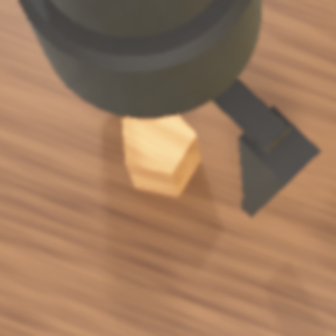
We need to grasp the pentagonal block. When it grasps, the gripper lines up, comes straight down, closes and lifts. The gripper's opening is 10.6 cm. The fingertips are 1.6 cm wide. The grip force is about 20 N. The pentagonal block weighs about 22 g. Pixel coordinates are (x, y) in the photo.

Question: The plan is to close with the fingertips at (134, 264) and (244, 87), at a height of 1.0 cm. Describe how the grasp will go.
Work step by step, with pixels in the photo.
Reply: Way in: clear.
The fingers overlap it by 3.3 cm from their tips.
Width at the pads: 2.5 cm
Once gripped, the pads press on it about 20° from head-on.
Weight: about 22 g
Center of mass: (160, 151), 1.4 cm horizontally from the middle of where it's gripped
The pads can hold that.
Answer: It's held firmly, and lifts cleanly.
